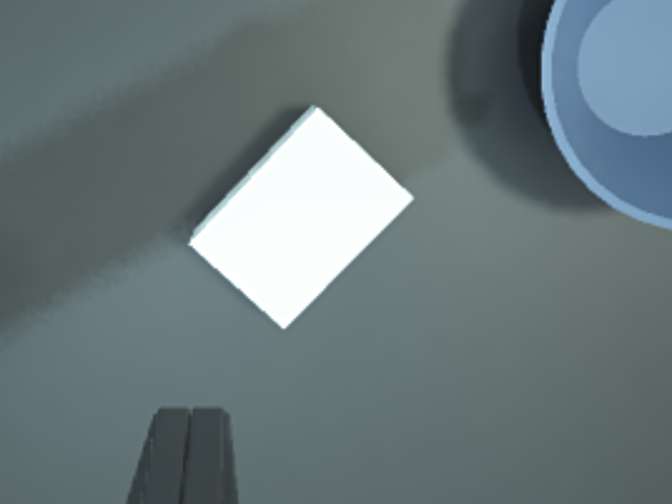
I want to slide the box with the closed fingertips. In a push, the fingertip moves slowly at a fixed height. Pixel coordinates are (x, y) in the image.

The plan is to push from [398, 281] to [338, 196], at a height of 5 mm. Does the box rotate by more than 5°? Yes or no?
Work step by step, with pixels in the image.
In the image, it goes mostly up.
The center of mass is at [298, 214].
The push's line passes right of the center of mass.
Pushing up, right of the center of mass, turns it counterclockwise.
Answer: Yes
